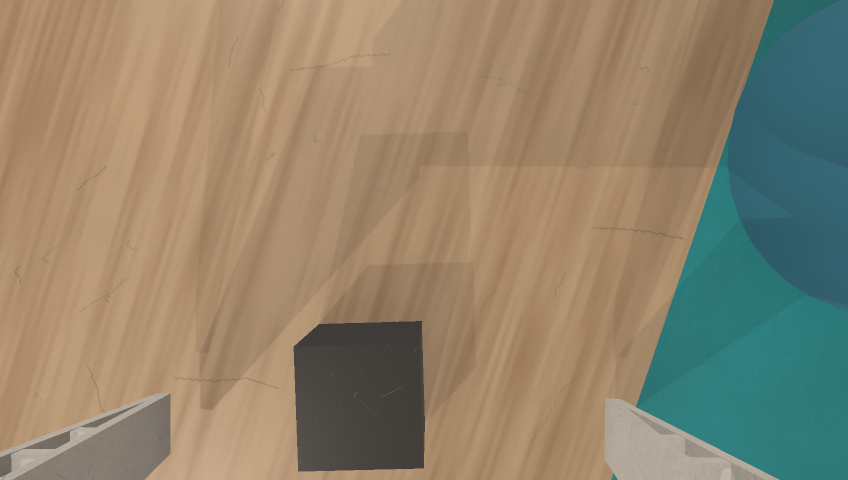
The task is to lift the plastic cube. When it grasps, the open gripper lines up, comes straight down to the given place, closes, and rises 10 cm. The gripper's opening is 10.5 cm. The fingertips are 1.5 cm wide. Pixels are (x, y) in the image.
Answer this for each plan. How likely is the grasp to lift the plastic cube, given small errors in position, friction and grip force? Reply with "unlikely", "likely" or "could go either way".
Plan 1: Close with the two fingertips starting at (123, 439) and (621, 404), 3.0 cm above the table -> unlikely
